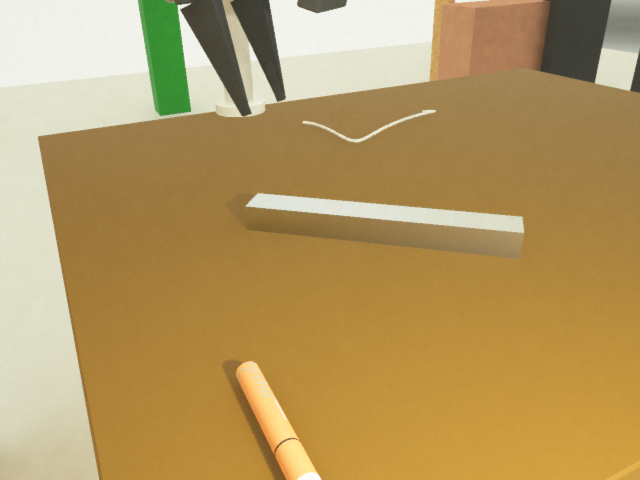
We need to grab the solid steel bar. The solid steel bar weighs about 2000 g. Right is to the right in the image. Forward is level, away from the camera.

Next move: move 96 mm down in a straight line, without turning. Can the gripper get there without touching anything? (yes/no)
no
